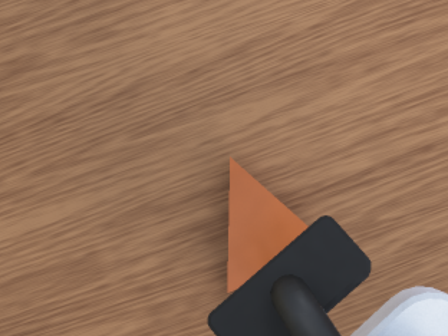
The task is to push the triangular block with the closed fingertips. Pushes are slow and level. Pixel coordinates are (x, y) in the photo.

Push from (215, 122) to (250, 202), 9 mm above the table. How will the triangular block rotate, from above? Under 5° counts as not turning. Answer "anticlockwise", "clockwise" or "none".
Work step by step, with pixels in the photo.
In the photo, it goes mostly down.
The center of mass is at (262, 231).
The push's line passes through the center of mass.
Pushing down, through the center of mass, slides it with almost no turn.
Answer: none
